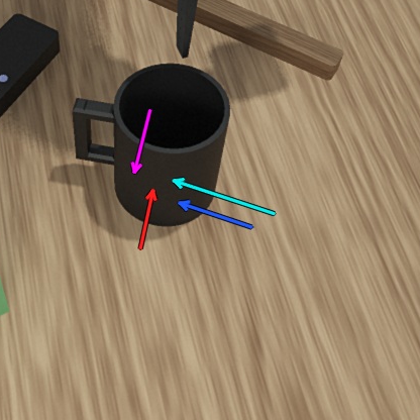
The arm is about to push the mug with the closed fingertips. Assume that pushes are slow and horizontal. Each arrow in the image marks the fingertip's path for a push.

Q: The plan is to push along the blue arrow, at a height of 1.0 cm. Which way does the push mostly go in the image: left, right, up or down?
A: left

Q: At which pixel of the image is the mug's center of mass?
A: (158, 151)

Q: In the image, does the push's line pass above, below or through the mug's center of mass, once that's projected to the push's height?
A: Below it

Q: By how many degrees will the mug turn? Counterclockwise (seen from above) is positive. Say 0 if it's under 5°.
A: -12
